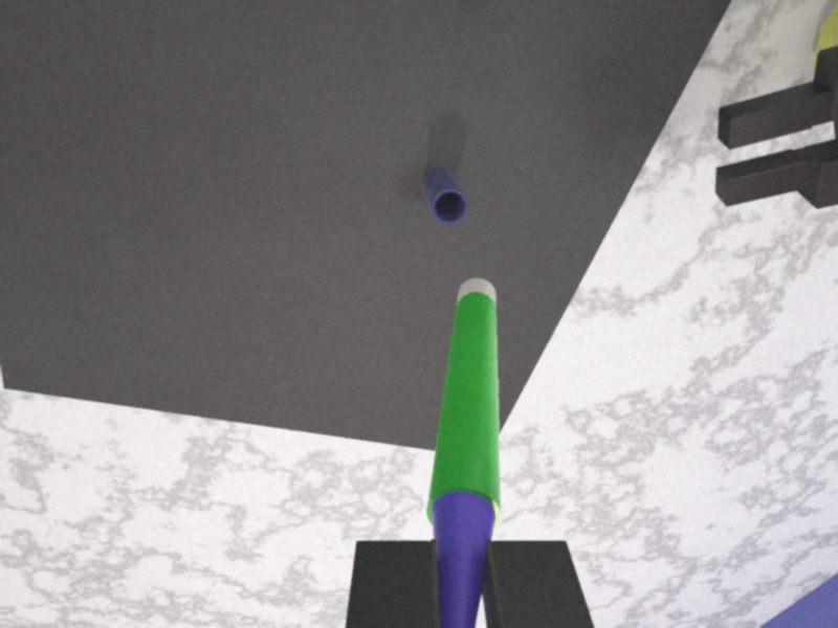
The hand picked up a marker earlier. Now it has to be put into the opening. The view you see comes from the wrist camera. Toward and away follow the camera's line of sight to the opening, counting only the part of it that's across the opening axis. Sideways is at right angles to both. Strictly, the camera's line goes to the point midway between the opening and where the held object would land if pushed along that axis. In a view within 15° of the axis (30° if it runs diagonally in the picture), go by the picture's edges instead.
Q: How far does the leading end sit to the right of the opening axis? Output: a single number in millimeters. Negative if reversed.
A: -6

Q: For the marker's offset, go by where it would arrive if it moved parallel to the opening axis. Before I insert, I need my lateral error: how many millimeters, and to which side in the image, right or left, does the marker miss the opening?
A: 6 mm, left

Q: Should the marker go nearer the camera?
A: Yes

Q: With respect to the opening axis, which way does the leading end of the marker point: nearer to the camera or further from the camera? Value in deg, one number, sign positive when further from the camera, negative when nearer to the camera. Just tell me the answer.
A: 11

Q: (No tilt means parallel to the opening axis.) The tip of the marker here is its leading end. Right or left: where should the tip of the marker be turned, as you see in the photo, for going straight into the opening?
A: left

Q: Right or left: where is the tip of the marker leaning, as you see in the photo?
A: right
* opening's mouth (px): (450, 207)
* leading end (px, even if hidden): (477, 294)
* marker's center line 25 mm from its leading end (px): (475, 321)
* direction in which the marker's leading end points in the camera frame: [0.14, -0.43, 0.89]
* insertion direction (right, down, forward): [-0.10, -0.51, 0.85]
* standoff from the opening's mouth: 87 mm
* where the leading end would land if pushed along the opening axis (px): (444, 221)
